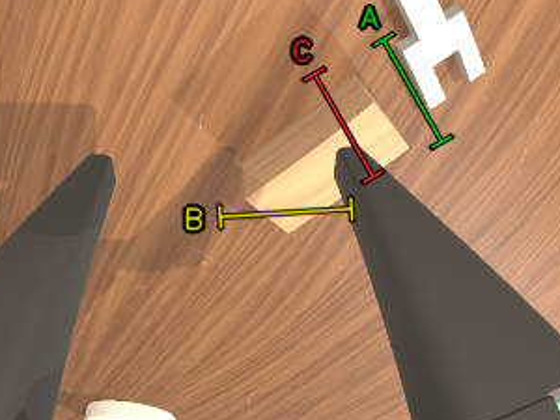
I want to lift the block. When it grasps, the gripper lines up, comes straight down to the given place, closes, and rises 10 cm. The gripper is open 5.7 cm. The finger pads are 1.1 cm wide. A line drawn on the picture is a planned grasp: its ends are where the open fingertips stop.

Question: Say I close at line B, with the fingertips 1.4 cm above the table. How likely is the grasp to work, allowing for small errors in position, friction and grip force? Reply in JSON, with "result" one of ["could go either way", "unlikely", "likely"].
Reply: {"result": "unlikely"}
